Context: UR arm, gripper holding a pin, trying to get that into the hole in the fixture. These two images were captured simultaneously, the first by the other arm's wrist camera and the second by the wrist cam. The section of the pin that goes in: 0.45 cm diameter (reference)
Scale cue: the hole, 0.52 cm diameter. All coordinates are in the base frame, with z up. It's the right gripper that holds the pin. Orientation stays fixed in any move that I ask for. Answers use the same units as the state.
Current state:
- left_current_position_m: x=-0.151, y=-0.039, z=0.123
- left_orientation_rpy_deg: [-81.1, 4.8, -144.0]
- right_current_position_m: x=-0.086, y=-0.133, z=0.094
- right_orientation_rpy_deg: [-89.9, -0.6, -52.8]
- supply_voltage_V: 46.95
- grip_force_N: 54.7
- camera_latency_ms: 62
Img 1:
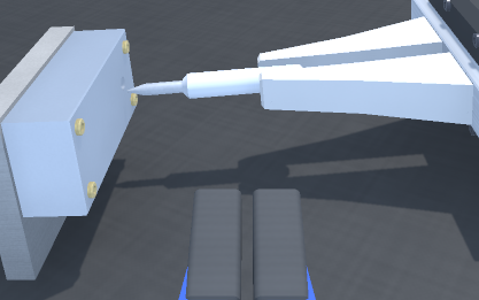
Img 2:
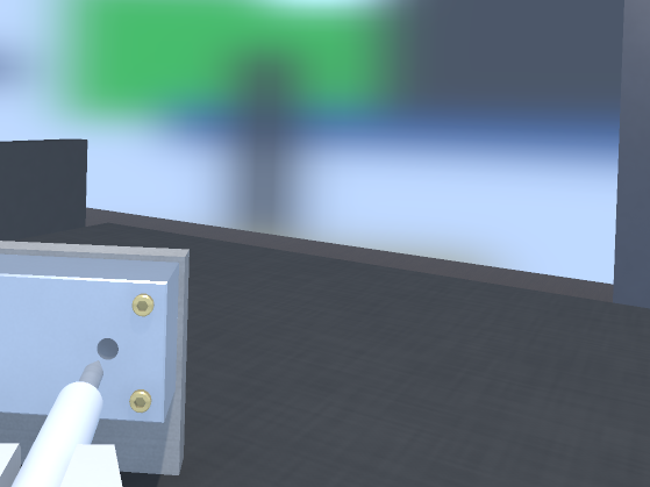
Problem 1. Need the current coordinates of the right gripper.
x=-0.086, y=-0.133, z=0.094
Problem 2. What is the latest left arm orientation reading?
[-81.1, 4.8, -144.0]
